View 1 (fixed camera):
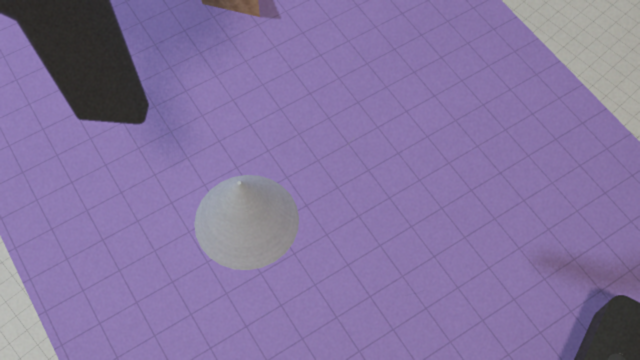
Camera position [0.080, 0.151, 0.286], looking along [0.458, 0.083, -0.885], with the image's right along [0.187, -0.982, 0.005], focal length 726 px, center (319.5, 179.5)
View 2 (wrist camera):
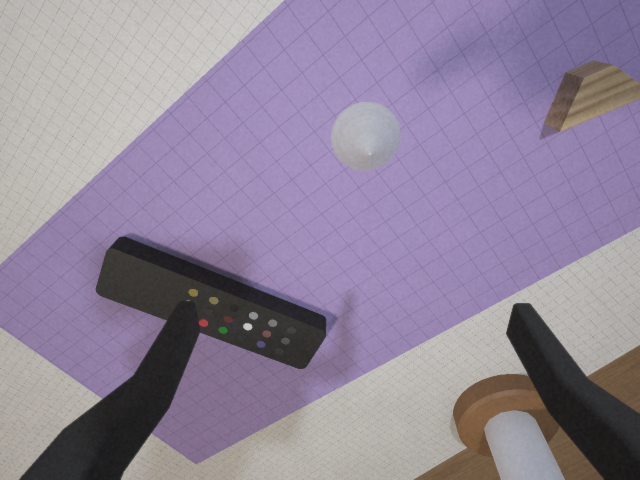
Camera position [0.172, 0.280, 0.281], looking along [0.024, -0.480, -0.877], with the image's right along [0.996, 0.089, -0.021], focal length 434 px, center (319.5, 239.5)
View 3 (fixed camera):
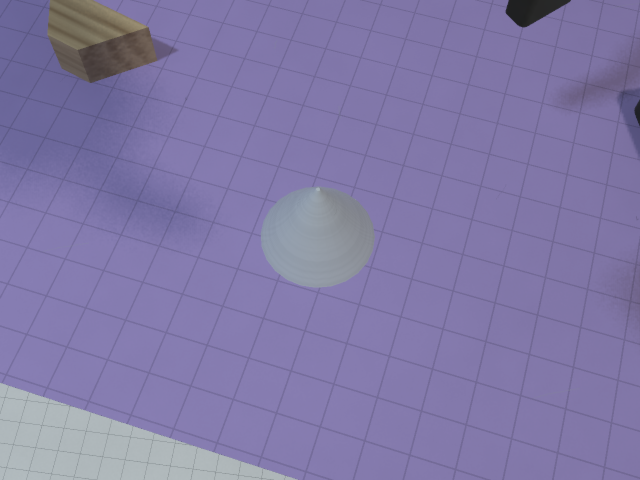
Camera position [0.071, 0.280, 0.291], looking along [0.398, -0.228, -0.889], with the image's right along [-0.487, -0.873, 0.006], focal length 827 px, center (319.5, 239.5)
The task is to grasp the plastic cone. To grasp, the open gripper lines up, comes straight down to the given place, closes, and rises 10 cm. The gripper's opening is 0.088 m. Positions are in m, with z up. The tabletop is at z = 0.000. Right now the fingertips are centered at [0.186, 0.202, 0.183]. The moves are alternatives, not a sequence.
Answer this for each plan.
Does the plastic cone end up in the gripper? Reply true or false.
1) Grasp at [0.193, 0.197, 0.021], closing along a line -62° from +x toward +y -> false
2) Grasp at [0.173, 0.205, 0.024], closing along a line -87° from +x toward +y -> false
